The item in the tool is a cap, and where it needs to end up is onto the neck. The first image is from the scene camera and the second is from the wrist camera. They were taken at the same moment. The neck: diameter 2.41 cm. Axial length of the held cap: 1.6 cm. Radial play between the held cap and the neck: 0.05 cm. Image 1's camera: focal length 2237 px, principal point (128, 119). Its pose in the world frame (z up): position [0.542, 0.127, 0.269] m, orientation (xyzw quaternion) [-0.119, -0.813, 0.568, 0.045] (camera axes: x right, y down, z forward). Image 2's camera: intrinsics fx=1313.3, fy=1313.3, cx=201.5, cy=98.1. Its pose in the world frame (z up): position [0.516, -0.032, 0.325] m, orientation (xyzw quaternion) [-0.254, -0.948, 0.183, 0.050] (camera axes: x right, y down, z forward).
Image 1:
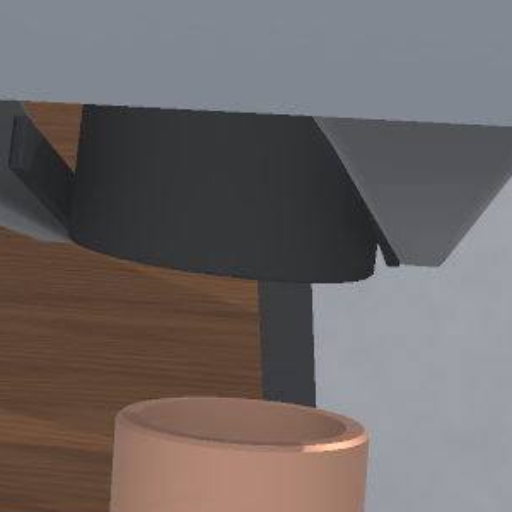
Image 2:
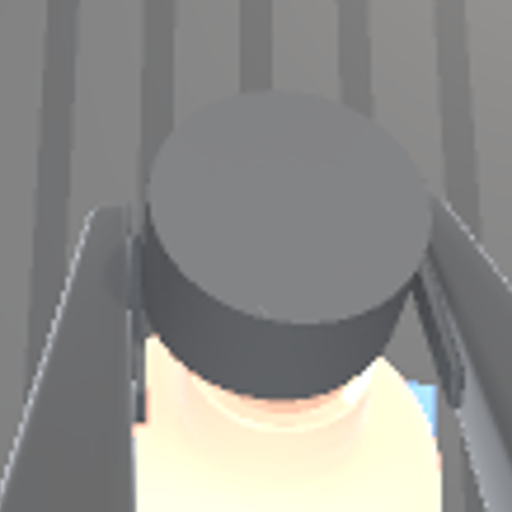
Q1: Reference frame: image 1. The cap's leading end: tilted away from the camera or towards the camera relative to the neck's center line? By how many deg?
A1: away, 1°

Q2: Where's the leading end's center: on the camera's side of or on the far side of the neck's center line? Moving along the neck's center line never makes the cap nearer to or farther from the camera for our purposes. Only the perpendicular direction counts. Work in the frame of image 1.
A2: camera's side
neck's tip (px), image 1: (242, 420)
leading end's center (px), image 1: (220, 254)
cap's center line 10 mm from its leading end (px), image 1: (233, 149)
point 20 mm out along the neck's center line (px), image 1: (256, 210)
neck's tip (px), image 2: (280, 338)
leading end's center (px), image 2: (269, 283)
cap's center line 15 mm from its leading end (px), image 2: (289, 204)
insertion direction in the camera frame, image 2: [-0.04, 0.65, 0.76]
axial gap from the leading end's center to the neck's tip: 1.57 cm
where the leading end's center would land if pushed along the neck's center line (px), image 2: (259, 354)
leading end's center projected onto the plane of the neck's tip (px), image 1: (209, 420)

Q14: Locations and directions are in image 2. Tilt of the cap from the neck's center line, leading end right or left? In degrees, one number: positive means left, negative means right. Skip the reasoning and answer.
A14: +3

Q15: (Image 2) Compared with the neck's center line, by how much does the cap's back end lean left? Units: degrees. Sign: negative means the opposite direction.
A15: -3
